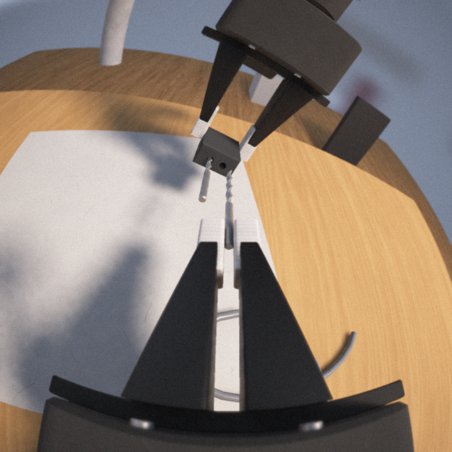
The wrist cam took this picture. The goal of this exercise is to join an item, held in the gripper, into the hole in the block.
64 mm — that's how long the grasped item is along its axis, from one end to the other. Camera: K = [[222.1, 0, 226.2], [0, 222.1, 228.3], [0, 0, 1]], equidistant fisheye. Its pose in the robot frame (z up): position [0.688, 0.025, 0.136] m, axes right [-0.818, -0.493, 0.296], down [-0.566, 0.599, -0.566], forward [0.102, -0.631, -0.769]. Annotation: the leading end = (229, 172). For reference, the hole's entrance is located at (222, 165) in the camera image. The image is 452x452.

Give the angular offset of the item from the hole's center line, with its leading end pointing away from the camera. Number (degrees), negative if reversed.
0

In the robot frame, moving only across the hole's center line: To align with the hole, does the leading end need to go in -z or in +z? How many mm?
-z, 2.4 mm

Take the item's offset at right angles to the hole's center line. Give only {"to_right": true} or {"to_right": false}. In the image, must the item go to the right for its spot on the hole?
{"to_right": false}

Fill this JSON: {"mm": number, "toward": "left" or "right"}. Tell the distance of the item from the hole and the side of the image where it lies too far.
{"mm": 4.6, "toward": "right"}

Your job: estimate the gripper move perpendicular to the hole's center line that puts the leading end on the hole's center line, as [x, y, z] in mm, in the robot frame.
[3.4, 2.3, -2.4]

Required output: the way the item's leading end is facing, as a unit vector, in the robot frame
[0.44, -0.88, -0.20]
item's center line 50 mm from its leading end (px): (229, 224)
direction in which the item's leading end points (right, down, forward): [0.01, -0.66, 0.75]
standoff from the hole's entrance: 11.9 mm
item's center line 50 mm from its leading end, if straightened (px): (229, 224)
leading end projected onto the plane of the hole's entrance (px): (229, 164)
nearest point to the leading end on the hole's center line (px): (222, 173)
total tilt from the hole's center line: 0°
